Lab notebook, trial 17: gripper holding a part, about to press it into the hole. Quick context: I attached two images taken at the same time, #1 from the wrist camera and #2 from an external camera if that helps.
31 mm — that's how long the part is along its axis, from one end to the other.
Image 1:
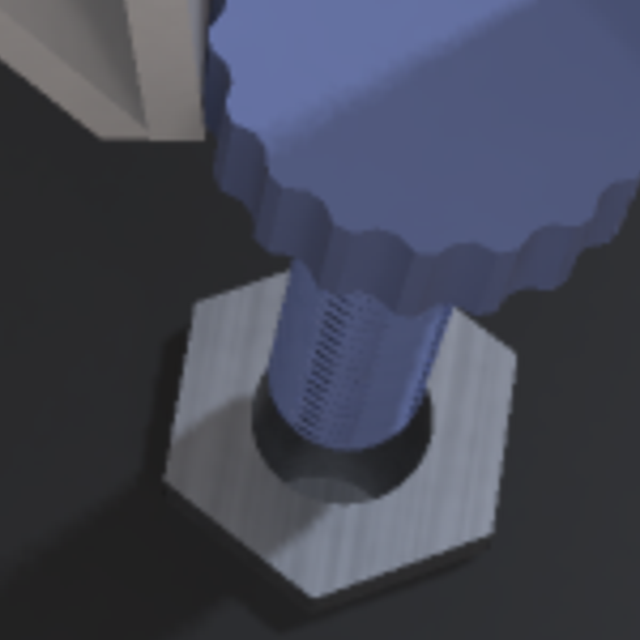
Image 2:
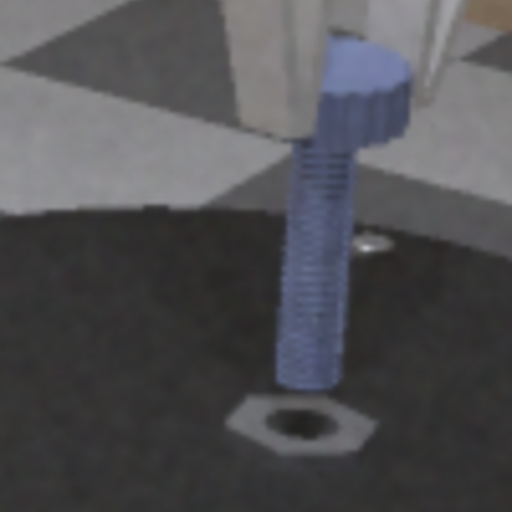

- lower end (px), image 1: (345, 378)
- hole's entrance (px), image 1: (342, 417)
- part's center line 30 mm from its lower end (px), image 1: (445, 41)
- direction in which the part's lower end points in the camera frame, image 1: [-0.11, 0.43, 0.90]
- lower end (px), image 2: (307, 379)
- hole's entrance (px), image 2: (301, 423)
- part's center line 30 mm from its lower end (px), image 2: (331, 70)
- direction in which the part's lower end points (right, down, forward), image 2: [-0.07, 0.92, 0.39]
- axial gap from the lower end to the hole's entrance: 4 mm
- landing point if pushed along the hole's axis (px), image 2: (302, 423)
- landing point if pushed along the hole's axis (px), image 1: (338, 417)
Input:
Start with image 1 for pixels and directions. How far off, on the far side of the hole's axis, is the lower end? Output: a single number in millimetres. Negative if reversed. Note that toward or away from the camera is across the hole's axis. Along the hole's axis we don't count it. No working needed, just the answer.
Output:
0
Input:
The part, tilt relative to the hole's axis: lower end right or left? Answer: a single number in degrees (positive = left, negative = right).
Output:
2
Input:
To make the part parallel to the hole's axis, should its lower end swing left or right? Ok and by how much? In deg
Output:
right, 2°
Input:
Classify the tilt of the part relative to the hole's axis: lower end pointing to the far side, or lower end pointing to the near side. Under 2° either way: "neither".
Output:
neither
